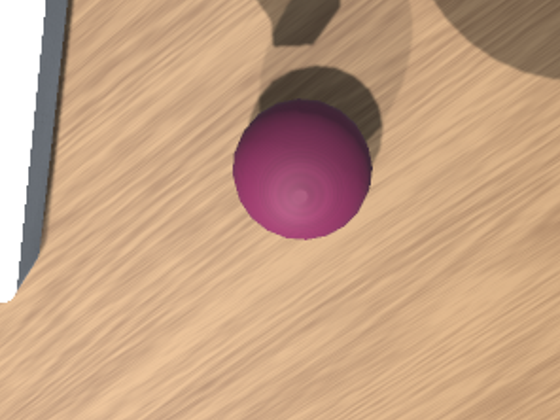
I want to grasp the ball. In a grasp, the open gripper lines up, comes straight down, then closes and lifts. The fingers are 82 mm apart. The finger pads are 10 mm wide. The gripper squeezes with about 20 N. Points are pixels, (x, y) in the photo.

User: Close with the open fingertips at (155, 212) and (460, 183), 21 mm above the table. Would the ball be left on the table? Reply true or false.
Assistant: false
